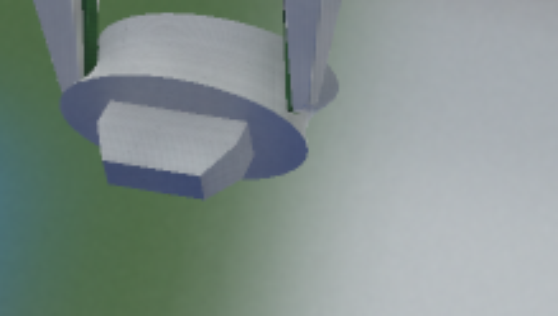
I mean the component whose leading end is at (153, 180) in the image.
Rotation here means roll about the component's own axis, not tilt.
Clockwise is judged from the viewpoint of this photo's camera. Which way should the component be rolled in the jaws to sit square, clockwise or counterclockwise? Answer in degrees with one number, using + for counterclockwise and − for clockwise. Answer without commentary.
16

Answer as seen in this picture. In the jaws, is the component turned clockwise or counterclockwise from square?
clockwise

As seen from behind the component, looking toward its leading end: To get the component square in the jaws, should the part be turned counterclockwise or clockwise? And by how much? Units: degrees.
clockwise, 16°
